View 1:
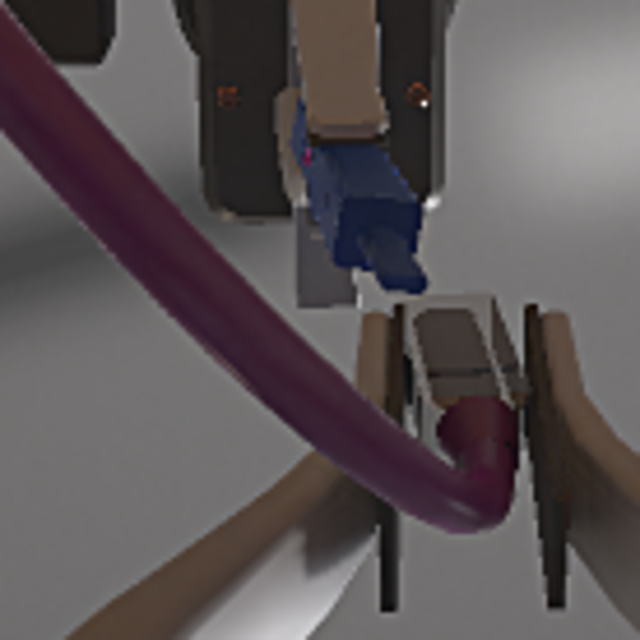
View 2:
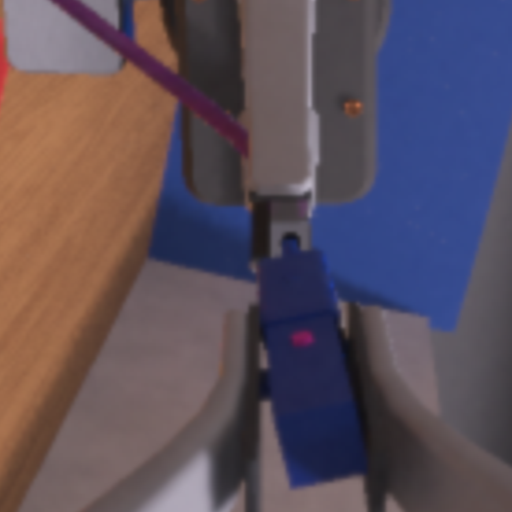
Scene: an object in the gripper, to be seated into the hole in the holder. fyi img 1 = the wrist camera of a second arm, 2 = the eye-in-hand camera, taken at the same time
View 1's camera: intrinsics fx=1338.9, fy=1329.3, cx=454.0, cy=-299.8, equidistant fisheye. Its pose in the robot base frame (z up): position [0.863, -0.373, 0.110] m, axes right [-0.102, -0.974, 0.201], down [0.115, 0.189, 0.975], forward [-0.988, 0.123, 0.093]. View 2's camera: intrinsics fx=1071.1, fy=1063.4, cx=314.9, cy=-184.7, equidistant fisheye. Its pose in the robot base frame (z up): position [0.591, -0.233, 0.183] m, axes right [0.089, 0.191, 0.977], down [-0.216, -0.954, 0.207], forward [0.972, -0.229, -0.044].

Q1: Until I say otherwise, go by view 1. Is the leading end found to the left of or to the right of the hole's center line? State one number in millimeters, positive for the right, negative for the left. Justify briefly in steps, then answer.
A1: Leading end at (404, 284), hole at (444, 321)
Gap along the axis ≈ 10.4 mm
Pushed straight in, it lands at (414, 322)
Its miss has a component of 29.3 px to the left
Scale that way ≈ 9.37 px/mm
Offset = 29.3 / 9.37 = 3.1 mm
So: -3.1

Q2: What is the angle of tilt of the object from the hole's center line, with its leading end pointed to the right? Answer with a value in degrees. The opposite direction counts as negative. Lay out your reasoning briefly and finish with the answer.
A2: Leading end at (404, 284)
50 mm back along its center line: (337, 159)
If it were straight, that would be at (371, 150)
The difference has a component of 35.1 px to the left
At about 6.69 px/mm, that's 35.1 / 6.69 = 5.2 mm
Its rear end leans asin(5.2 / 50) = 6° that way, so its leading end points to the right
So: 6

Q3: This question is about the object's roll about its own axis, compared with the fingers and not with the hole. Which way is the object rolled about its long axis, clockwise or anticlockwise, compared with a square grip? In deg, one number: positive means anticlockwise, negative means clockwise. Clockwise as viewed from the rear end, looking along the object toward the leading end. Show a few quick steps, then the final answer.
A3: Across its leading end, its midline runs from (379, 281) to (429, 286)
Square in the fingers, that would run from (379, 286) to (429, 282)
So it's rolled about 11° anticlockwise
So: 11

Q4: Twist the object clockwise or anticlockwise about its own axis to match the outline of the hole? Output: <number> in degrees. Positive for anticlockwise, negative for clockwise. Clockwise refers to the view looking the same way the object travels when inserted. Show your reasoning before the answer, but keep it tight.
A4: Across its leading end, its midline runs from (379, 281) to (429, 286)
Matched to the hole, that would run from (379, 286) to (429, 282)
So it's rolled about 11° anticlockwise
So: -11

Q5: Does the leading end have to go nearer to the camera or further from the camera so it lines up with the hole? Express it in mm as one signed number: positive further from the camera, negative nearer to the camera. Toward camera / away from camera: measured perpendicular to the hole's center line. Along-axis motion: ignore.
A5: 0.8
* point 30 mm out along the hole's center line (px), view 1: (414, 222)
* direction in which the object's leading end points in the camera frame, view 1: [0.23, -0.04, -0.97]
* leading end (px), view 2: (291, 255)
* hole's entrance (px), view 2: (290, 249)
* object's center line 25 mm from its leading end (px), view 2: (299, 305)
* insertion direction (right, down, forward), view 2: [-0.04, 0.02, 1.00]
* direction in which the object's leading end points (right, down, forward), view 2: [-0.06, 0.12, 0.99]
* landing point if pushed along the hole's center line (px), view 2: (290, 232)

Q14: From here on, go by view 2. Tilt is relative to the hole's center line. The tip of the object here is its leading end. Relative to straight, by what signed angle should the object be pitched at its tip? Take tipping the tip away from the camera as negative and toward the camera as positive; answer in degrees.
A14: +6°

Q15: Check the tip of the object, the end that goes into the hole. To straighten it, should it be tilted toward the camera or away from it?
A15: Toward the camera
